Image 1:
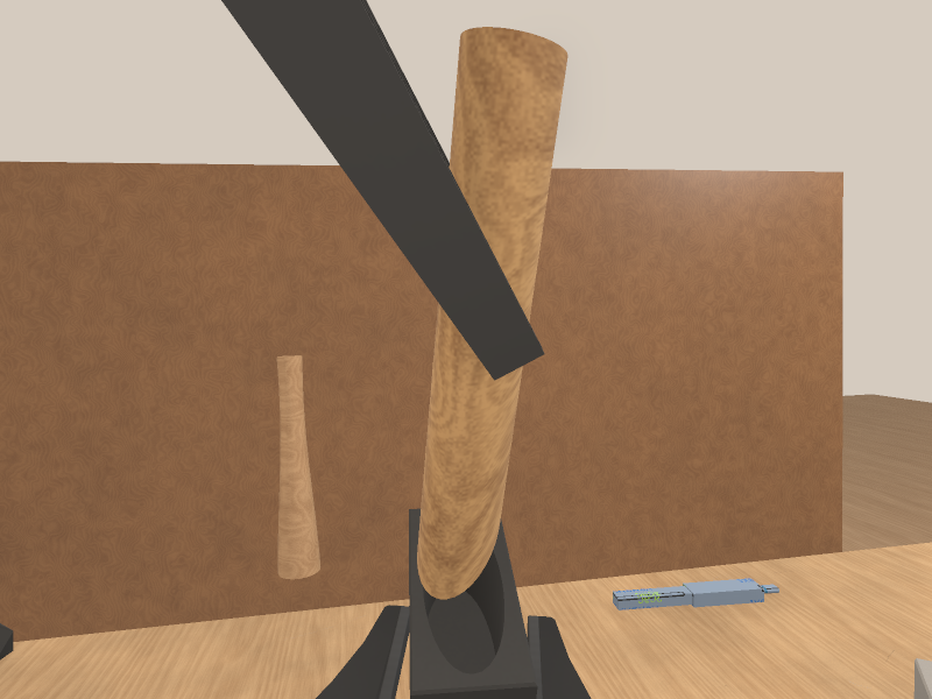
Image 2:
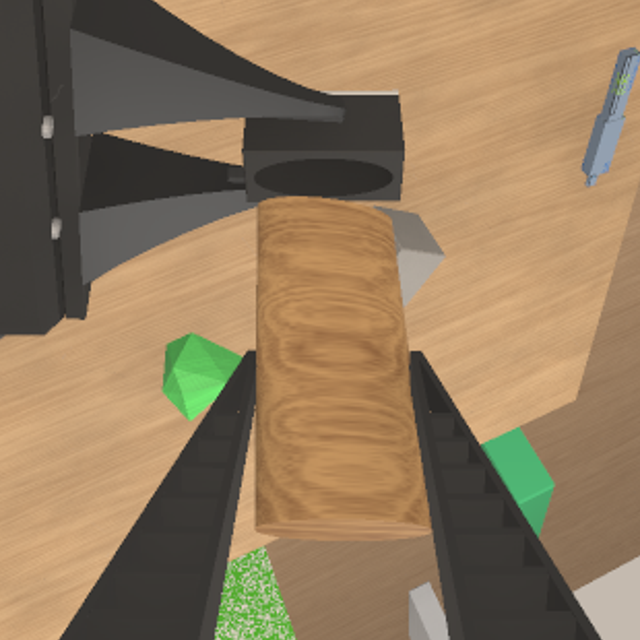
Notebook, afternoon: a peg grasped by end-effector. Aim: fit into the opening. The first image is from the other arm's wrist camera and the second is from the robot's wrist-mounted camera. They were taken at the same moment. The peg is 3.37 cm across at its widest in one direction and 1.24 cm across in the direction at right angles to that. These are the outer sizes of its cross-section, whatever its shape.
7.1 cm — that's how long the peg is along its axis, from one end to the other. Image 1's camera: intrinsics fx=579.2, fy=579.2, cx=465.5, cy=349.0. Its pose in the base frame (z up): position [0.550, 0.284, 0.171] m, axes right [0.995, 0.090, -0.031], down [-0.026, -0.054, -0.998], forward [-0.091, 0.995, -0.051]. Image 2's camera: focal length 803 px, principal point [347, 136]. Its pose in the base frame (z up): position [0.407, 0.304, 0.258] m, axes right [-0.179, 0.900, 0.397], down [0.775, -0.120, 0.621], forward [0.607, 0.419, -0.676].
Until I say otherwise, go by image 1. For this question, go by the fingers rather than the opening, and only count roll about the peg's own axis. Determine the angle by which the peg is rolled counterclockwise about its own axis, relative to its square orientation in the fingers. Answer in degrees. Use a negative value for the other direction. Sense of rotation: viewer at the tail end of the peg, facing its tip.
-17

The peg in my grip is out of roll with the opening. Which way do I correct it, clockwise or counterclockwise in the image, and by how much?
Counterclockwise, by 16°.

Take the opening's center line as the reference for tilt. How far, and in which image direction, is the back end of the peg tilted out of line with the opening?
4° to the right

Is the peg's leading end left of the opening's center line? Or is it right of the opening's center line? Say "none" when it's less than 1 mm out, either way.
none

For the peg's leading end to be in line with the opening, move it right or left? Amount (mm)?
0.4 mm right

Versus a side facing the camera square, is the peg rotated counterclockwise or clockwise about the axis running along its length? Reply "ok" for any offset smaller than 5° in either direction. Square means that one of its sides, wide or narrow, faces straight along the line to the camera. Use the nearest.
clockwise

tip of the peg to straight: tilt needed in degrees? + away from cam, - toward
+3°

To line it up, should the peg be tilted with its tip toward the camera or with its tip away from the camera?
Tilt it 3° with its tip away from the camera.

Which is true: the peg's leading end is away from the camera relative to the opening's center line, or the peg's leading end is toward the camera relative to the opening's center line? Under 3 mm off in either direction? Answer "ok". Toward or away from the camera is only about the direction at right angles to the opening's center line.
ok

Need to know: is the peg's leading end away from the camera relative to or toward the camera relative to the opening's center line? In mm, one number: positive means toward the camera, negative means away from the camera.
-0.4

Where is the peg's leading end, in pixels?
[461, 524]

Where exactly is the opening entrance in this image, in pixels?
[462, 581]

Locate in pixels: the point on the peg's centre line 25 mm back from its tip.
[477, 389]

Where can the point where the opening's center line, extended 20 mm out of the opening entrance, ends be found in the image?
[465, 489]

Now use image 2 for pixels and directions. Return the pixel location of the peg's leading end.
[325, 214]

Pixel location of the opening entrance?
[323, 178]

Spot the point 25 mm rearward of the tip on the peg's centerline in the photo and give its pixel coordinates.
[331, 306]

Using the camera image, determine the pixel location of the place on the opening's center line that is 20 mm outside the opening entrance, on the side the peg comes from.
[324, 240]

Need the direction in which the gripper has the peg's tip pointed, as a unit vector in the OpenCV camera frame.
[-0.07, -0.74, 0.67]

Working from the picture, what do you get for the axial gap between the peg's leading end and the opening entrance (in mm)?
12.4

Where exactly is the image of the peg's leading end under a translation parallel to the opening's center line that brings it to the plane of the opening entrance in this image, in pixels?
[325, 177]

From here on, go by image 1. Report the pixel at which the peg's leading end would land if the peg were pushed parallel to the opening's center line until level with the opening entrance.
[460, 579]
